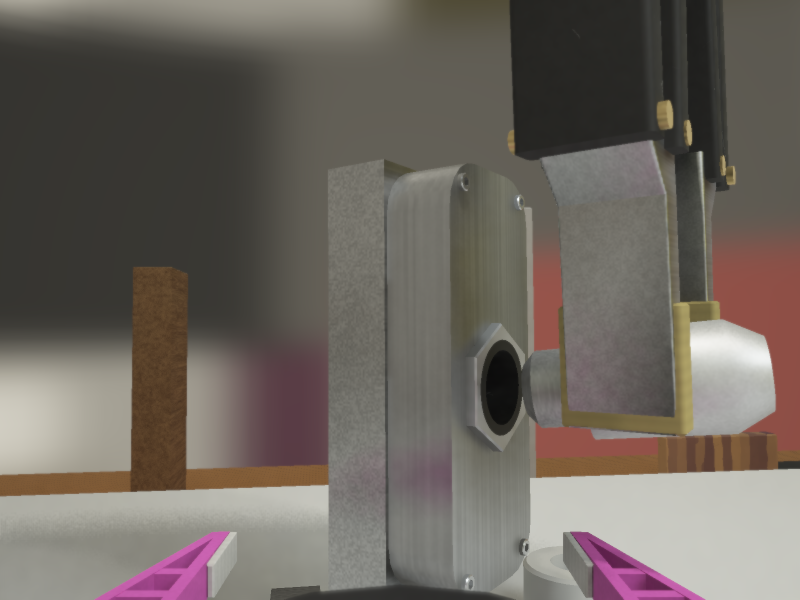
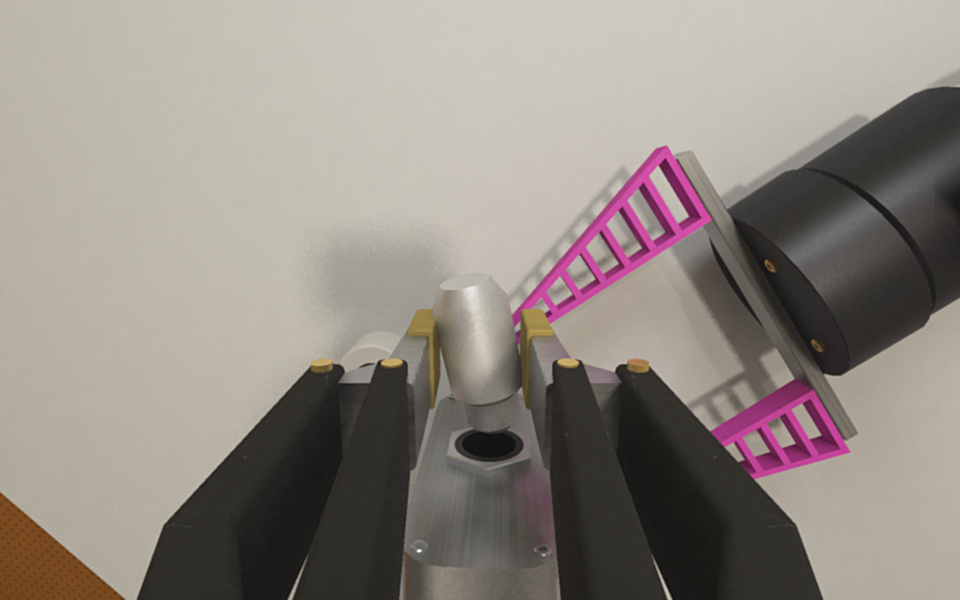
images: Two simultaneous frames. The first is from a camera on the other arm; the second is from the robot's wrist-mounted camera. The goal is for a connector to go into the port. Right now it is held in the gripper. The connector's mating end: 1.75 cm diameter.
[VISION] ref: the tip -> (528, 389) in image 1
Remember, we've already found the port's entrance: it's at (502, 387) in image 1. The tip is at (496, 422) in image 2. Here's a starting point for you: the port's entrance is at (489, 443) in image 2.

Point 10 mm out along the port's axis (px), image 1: (542, 389)
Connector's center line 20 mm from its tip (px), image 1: (618, 383)
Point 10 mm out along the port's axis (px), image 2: (489, 415)
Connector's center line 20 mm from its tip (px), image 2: (484, 367)
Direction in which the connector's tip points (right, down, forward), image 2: [0.20, 0.93, 0.31]
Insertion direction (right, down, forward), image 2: [0.00, 0.97, 0.23]
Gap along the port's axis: 7.5 mm
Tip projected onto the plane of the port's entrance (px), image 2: (496, 443)
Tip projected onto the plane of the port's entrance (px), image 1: (498, 388)

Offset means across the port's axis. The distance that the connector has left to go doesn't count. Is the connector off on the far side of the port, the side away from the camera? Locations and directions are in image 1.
No

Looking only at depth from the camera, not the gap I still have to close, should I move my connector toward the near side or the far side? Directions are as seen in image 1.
Toward the far side.

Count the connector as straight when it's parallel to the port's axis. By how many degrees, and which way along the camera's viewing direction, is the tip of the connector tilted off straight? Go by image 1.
11° toward the camera

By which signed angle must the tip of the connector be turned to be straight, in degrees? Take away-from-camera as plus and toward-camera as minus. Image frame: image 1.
+11°

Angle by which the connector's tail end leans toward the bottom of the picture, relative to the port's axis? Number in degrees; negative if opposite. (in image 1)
-7
